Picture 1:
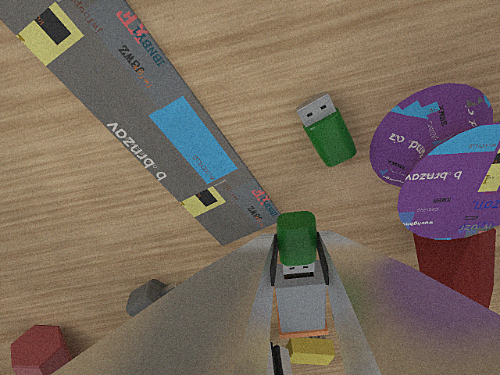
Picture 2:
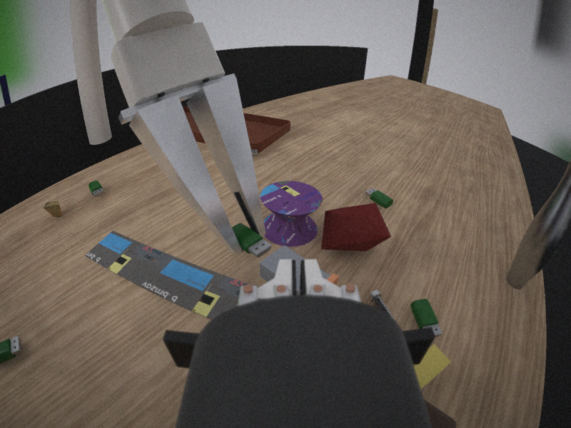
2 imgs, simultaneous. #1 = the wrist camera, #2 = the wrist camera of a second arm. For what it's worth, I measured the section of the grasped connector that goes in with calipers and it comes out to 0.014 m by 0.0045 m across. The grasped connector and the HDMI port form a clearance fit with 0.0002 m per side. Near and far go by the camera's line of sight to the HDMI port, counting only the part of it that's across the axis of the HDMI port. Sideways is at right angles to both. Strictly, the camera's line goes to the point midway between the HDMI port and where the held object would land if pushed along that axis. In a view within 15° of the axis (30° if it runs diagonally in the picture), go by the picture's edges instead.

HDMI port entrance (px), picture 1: (298, 273)
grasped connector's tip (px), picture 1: (298, 269)
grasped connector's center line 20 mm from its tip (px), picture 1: (297, 240)
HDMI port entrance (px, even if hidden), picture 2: (272, 260)
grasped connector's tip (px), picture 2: (264, 252)
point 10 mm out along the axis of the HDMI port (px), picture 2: (262, 253)
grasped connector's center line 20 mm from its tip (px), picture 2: (245, 238)
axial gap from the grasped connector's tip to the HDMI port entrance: 0.0075 m
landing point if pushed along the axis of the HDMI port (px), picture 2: (271, 257)
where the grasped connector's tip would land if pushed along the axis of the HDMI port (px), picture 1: (298, 279)

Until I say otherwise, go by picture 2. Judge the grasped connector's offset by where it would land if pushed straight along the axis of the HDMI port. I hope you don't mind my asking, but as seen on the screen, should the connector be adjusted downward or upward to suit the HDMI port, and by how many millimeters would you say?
Downward, 1.6 mm

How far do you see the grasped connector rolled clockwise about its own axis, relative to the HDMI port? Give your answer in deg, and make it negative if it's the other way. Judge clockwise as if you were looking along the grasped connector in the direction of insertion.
0.0

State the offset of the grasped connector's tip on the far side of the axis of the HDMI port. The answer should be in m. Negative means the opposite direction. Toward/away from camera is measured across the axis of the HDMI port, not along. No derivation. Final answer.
-0.0027

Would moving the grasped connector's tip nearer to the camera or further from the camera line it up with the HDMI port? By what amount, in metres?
0.0027 m further
